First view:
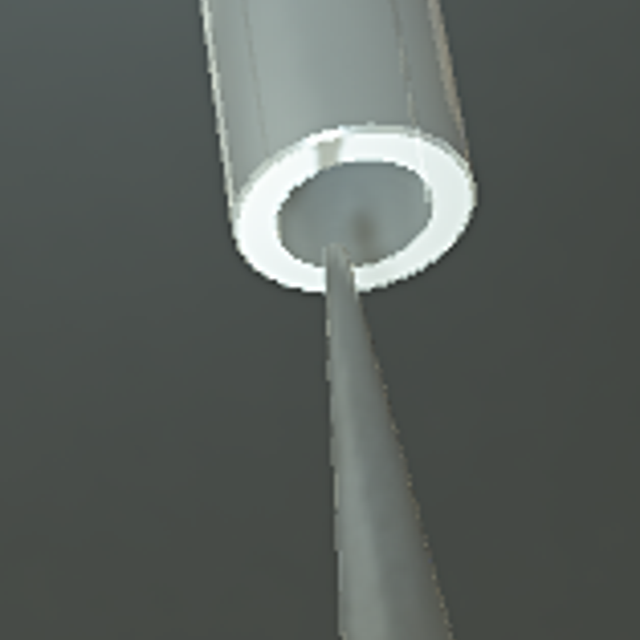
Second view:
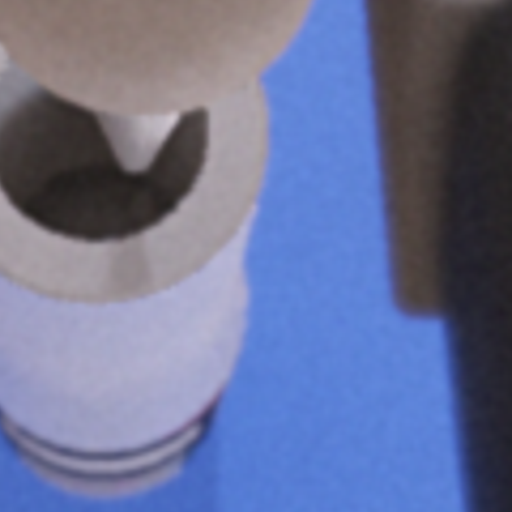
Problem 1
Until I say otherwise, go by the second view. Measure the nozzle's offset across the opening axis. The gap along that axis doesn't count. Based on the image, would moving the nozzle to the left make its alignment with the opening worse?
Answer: No
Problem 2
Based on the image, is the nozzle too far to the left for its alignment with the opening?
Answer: No
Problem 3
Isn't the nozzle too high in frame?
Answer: No
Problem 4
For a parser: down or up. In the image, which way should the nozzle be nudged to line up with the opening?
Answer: up
